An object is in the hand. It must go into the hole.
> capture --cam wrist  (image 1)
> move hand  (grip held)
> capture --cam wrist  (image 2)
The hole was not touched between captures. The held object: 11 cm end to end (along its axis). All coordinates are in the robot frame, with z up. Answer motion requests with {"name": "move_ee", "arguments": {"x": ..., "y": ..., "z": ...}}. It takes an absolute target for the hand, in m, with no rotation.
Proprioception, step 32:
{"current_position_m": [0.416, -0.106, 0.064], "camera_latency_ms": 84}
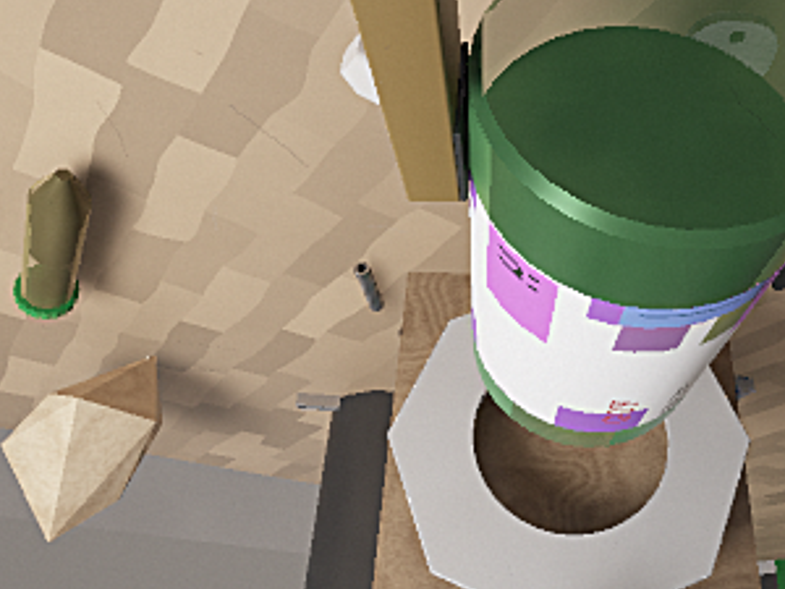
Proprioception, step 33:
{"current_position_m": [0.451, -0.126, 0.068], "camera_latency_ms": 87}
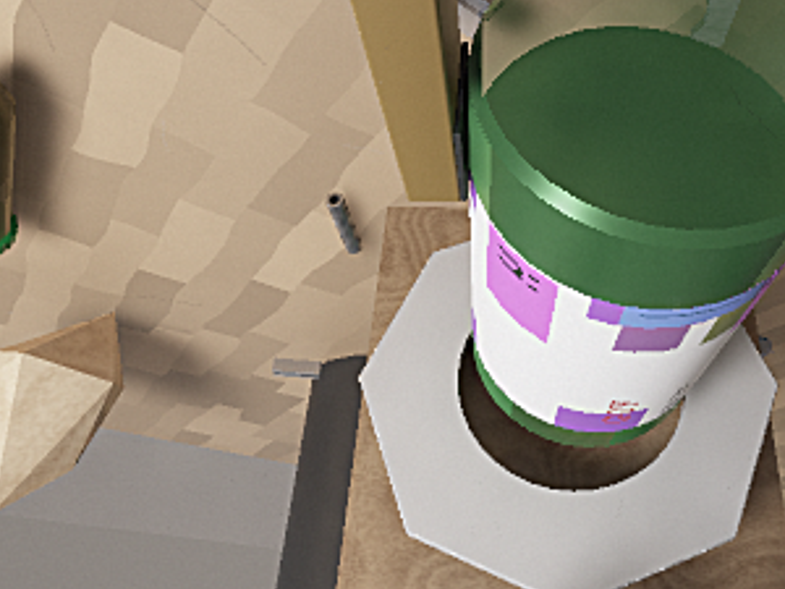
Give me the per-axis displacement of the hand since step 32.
[0.035, -0.020, 0.004]

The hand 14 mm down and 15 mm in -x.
{"name": "move_ee", "arguments": {"x": 0.436, "y": -0.126, "z": 0.054}}
